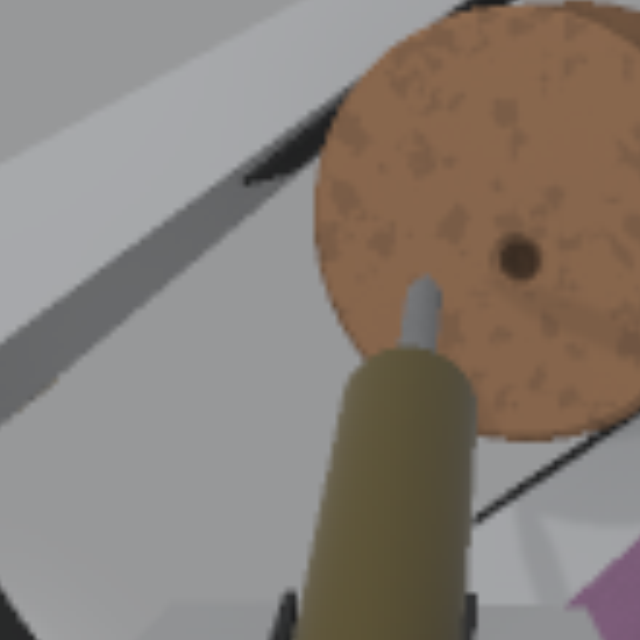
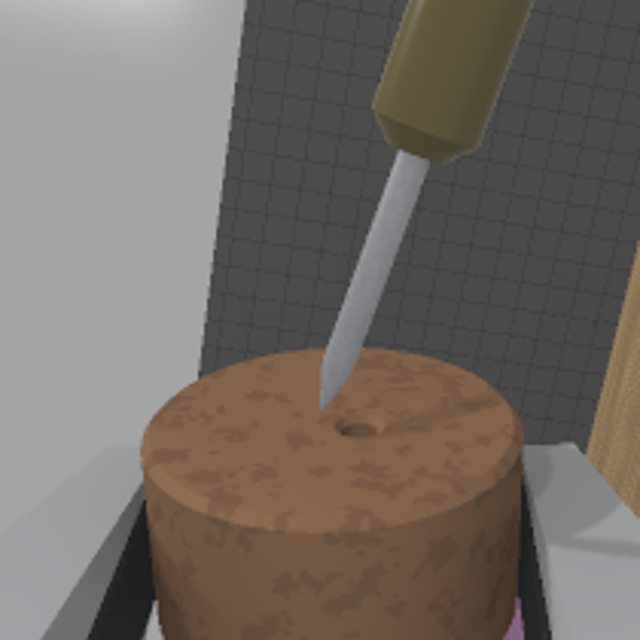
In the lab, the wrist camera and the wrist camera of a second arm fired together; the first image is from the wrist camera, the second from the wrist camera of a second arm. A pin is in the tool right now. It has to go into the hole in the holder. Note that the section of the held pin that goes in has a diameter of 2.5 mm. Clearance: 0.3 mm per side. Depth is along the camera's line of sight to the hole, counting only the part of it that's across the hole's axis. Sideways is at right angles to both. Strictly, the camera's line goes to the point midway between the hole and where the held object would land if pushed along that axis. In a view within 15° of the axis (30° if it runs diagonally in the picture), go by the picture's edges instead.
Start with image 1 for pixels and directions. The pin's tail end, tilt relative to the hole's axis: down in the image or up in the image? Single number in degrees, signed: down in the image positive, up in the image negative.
18

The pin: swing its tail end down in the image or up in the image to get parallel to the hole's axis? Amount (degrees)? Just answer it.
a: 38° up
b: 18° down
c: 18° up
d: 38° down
c

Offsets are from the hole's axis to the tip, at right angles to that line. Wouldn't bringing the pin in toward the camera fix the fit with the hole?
Yes

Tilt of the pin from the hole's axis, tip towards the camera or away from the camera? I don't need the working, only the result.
Away
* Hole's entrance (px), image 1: (517, 262)
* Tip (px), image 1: (426, 276)
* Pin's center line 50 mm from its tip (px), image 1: (381, 623)
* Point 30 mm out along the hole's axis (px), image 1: (359, 330)
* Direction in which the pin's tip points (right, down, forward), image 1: [-0.01, -0.39, 0.92]
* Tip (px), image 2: (321, 409)
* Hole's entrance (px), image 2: (359, 425)
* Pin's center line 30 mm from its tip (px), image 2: (456, 42)
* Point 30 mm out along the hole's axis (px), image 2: (351, 65)
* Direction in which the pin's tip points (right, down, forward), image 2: [-0.35, 0.91, 0.23]
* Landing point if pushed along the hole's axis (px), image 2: (323, 454)
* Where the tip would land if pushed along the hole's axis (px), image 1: (446, 269)

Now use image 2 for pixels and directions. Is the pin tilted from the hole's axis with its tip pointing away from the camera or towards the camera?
Towards
